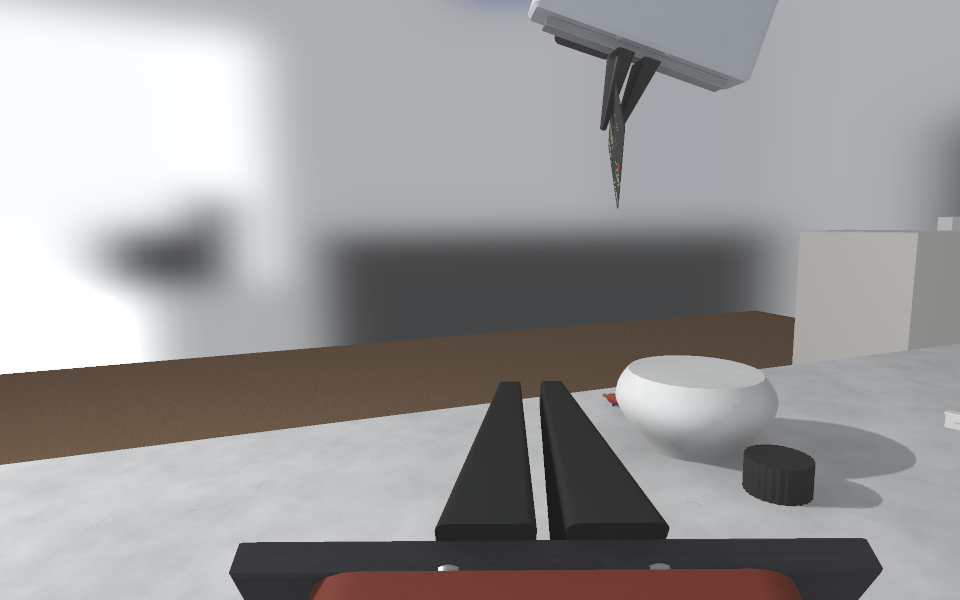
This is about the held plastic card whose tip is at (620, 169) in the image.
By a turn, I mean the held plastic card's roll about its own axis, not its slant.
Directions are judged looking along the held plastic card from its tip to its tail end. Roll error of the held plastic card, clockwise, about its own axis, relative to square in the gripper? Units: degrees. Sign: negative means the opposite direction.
-21.8
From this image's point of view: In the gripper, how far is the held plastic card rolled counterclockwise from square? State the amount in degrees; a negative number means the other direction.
+21.8
